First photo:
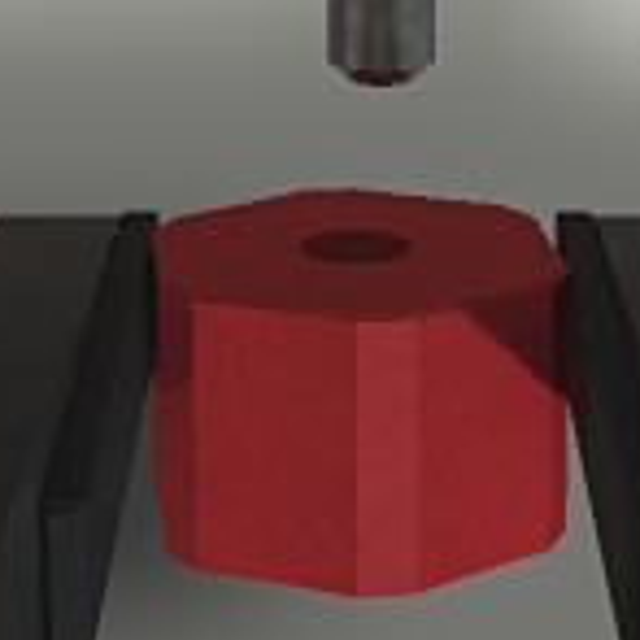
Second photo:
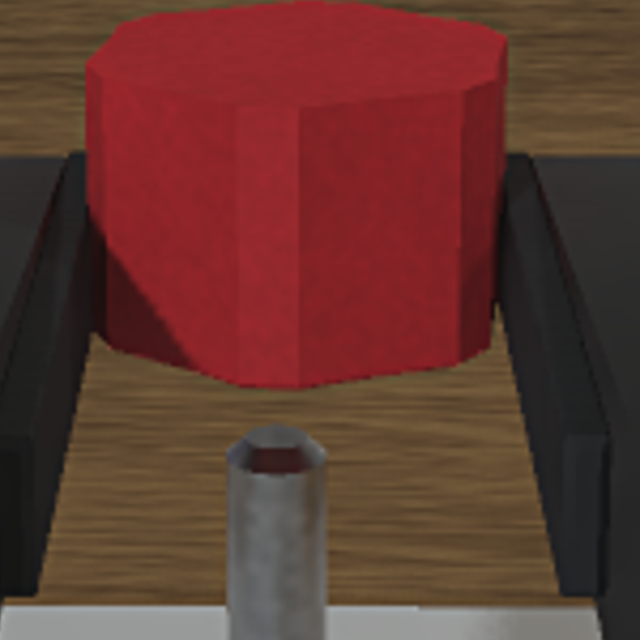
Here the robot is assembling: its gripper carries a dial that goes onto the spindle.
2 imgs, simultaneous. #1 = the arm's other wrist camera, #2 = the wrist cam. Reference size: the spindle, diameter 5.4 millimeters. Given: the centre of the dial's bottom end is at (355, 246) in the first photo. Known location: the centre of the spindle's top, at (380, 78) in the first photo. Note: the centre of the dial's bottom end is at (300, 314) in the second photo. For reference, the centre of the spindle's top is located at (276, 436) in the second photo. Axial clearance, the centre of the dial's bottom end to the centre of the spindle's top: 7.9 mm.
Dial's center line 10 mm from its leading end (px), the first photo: (355, 436)
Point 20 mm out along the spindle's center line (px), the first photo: (379, 455)
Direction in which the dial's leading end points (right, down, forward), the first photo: [0.00, -0.96, -0.27]
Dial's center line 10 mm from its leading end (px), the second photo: (300, 126)
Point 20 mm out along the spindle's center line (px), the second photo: (275, 71)
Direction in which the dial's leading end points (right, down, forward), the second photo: [0.00, 0.96, 0.27]
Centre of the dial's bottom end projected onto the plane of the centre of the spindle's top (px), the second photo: (300, 457)
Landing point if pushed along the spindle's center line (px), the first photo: (355, 92)
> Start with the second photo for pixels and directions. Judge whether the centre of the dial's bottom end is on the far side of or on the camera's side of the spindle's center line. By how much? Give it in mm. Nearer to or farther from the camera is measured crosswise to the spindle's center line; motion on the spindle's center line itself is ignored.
Camera's side, 2.8 mm
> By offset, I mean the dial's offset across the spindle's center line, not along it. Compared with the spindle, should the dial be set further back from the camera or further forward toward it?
Further back
